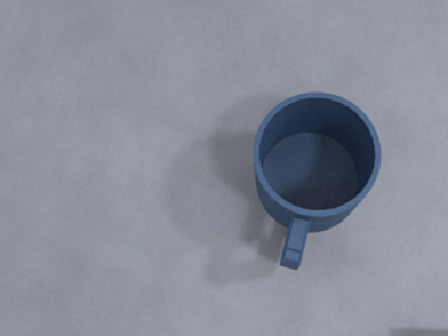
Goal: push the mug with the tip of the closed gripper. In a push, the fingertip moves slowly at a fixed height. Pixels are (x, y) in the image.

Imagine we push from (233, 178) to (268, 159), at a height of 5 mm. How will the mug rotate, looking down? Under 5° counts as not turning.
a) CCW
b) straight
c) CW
c
